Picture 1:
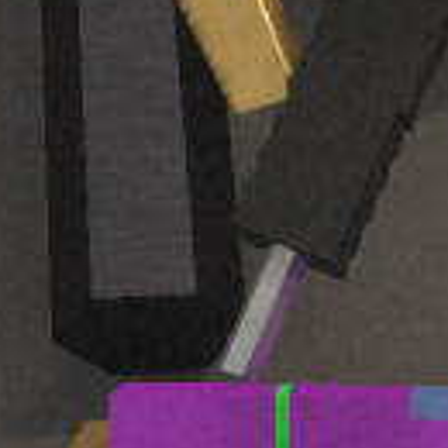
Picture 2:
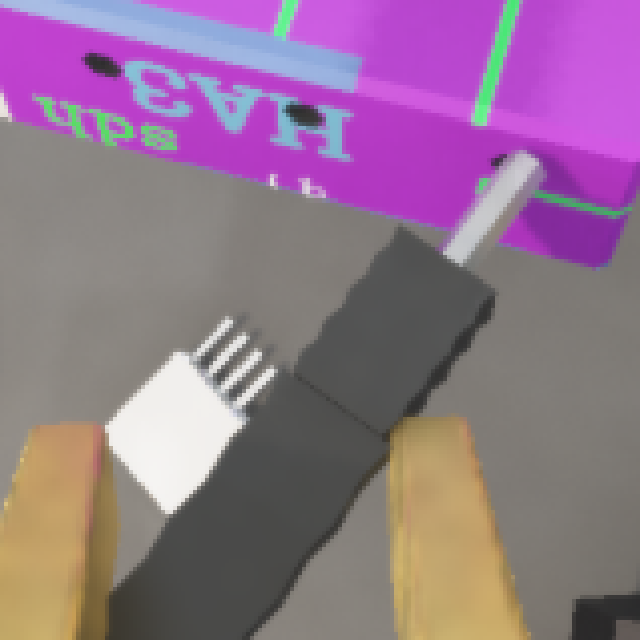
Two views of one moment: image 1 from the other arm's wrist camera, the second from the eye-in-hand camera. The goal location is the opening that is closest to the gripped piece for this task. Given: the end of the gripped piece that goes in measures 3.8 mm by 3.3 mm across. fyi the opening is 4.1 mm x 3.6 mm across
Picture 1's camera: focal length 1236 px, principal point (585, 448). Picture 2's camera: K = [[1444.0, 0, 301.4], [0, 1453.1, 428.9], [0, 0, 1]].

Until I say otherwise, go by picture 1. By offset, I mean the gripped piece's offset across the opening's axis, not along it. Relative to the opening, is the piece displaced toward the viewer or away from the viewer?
Toward the viewer
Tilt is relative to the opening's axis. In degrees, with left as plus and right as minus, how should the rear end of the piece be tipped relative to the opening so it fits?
+22°
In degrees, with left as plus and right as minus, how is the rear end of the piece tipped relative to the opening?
-22°
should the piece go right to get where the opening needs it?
yes
